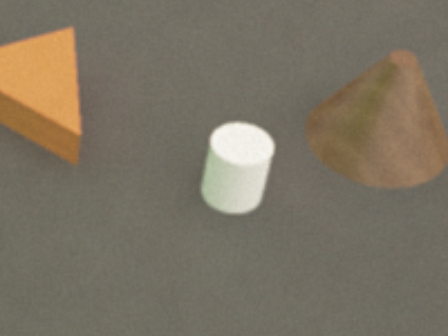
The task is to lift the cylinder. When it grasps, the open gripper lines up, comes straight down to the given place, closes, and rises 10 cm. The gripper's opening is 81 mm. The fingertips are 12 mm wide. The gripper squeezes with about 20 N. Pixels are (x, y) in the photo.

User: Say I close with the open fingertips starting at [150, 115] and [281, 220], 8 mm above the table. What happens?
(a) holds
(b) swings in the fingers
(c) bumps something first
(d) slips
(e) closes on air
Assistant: a
